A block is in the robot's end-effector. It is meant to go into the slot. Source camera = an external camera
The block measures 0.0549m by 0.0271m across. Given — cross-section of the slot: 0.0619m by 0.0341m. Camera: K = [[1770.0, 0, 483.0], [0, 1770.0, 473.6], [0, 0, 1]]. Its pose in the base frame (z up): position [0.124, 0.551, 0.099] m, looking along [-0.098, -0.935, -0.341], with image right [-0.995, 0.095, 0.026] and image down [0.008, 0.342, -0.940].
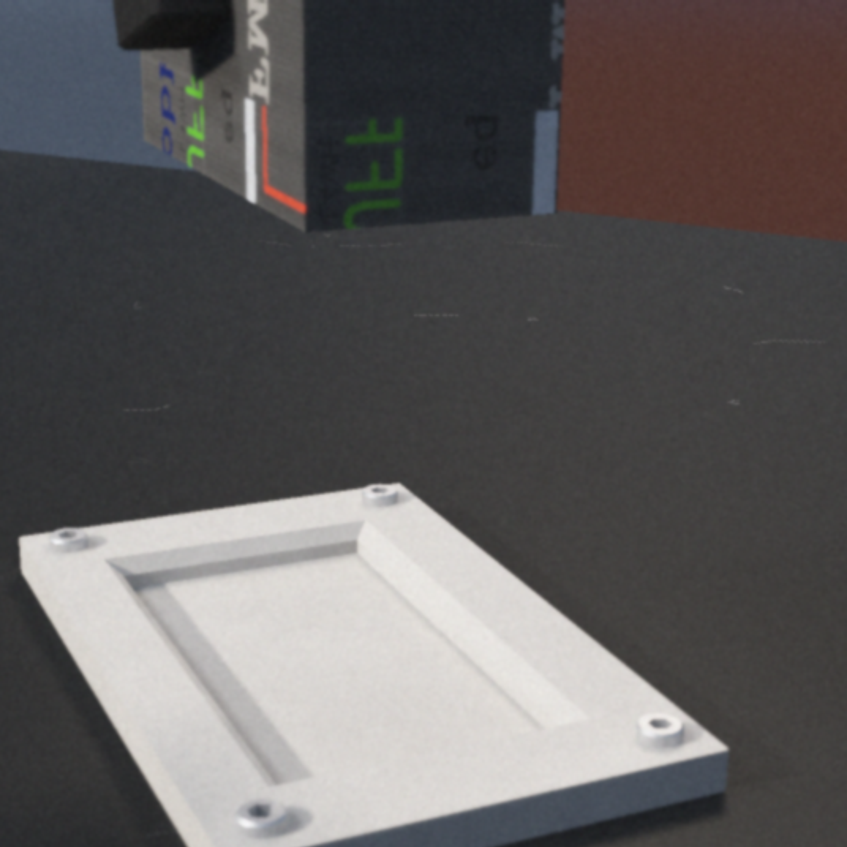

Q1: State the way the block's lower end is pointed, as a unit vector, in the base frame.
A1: [0.00, 0.00, -1.00]
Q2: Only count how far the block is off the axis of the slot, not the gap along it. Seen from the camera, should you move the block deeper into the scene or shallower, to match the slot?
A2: Deeper
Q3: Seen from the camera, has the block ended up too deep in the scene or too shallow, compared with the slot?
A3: Too shallow
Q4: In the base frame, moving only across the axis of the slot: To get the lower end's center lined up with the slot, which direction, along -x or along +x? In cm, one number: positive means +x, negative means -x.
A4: 0.10
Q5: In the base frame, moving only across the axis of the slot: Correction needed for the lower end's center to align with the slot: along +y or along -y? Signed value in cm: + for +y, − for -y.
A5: -0.29
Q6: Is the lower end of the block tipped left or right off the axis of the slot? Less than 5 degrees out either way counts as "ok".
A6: ok
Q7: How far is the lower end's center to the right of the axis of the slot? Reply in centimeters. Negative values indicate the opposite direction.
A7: 0.11
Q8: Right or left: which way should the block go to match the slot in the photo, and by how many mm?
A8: Left, 1.1 mm
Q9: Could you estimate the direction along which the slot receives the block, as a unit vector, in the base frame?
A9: [0.00, 0.00, -1.00]
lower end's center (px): (332, 173)
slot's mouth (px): (324, 631)
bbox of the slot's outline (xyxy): [122, 526, 565, 774]
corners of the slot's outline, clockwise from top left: (122, 562), (357, 526), (565, 714), (280, 774)
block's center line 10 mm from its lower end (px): (331, 82)
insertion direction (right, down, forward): [-0.03, 0.94, 0.34]
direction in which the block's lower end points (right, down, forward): [-0.02, 0.94, 0.34]
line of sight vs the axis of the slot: 65 degrees
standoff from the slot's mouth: 5.72 cm
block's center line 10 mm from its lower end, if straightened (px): (331, 82)
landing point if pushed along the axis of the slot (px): (333, 641)
